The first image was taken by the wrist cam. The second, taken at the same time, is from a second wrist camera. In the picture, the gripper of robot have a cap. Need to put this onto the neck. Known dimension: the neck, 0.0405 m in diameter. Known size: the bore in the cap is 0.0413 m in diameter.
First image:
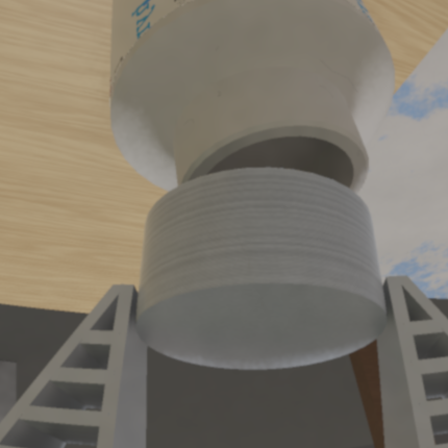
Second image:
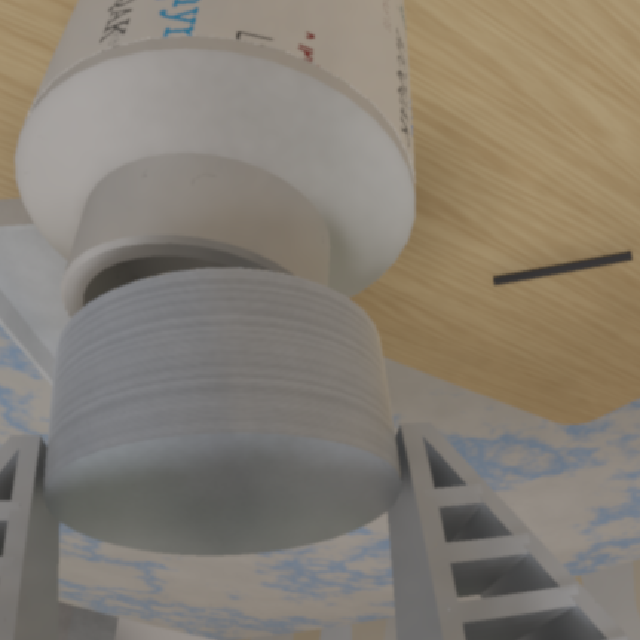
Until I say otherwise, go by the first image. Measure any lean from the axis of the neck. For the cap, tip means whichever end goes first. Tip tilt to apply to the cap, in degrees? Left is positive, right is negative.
+9°

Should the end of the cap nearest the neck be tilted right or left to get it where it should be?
left

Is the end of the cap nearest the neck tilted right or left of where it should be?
right

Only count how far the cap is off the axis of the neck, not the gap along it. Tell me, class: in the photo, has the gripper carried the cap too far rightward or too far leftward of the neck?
It has carried it too far leftward.

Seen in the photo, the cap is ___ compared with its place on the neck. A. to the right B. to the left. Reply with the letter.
B

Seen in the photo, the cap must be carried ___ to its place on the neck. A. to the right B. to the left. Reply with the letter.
A

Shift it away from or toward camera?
Toward

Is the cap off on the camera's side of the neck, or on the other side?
the other side

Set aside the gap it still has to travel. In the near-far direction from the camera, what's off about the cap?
It's too far from the camera.
